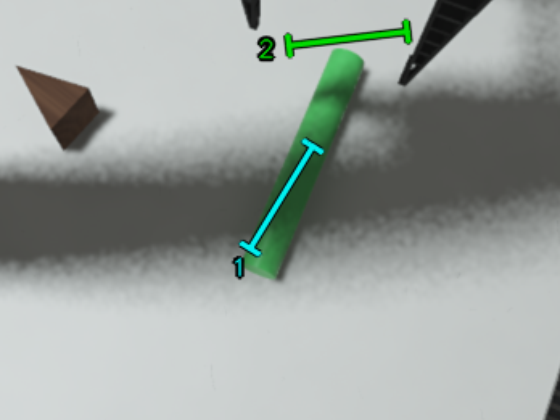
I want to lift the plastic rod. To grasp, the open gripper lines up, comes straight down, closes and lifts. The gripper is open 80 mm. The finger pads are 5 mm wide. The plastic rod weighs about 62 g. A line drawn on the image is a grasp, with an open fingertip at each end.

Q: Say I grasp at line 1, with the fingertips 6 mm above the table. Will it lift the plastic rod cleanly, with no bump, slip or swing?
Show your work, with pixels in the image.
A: Open fingertips: (250, 248) and (312, 146)
Way in: a finger hits the plastic rod at (314, 135).
Answer: No.
